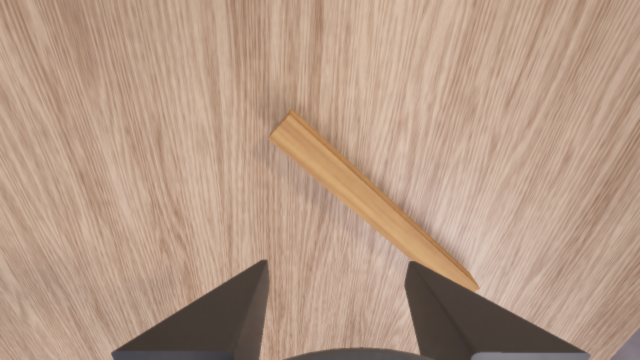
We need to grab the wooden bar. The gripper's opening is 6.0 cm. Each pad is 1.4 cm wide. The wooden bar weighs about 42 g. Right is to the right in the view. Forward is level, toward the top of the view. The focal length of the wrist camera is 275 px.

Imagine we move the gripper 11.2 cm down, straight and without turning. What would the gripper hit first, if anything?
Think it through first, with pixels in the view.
Path of the gripper's tip: (337, 272) to (328, 165)
Height above the table: 8.8 cm to -2.5 cm
After 7.2 cm, a finger hits the wooden bar at (375, 199).
Answer: The wooden bar

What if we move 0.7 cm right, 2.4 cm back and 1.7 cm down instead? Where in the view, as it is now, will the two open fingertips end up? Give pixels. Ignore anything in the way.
(290, 280) and (403, 281)

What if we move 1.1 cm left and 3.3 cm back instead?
(251, 320) and (373, 321)
